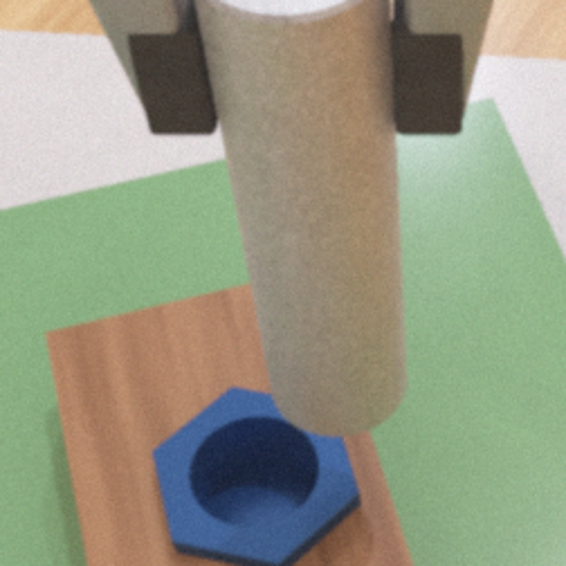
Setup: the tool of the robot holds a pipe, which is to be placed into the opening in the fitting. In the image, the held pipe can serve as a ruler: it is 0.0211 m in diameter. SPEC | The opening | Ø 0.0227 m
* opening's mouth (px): (254, 470)
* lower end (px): (339, 382)
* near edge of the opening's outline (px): (265, 525)
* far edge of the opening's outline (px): (243, 418)
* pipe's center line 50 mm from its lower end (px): (307, 111)
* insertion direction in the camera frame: [0.02, 0.46, 0.89]
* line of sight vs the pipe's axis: 39.9°
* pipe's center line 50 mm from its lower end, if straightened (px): (300, 129)
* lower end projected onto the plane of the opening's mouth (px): (352, 470)
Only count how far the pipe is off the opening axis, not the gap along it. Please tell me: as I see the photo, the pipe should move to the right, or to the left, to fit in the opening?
To the left
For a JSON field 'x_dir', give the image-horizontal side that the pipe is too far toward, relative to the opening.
right
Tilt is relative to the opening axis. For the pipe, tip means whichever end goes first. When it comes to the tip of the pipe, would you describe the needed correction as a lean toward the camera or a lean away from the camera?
Away
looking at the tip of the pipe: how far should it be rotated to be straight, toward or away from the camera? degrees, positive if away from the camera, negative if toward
+3.2°
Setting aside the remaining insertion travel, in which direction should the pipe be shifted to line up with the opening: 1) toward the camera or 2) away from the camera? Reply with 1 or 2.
2
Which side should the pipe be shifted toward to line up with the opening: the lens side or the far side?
the far side
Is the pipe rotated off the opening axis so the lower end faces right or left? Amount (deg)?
left, 1.5°
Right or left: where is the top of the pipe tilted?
right
